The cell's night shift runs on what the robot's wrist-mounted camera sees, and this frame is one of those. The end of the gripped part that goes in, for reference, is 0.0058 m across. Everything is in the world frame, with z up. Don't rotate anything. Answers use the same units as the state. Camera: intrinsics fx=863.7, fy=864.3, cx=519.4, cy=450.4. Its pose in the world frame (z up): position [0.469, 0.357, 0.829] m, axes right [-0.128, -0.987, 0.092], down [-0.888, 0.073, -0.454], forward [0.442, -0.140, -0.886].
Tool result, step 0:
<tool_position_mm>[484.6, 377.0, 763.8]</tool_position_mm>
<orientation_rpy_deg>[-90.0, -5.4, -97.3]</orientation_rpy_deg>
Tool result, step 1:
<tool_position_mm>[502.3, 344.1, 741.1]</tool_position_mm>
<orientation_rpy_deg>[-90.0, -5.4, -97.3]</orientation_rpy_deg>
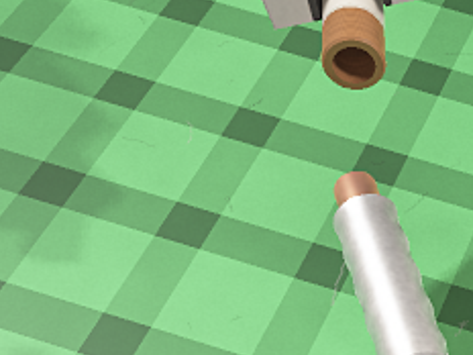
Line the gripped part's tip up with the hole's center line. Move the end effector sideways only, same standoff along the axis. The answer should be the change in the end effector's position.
[0.0, -0.1, -1.4]
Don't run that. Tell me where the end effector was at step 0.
[484.6, 377.0, 763.8]
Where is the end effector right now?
[502.3, 344.1, 741.1]
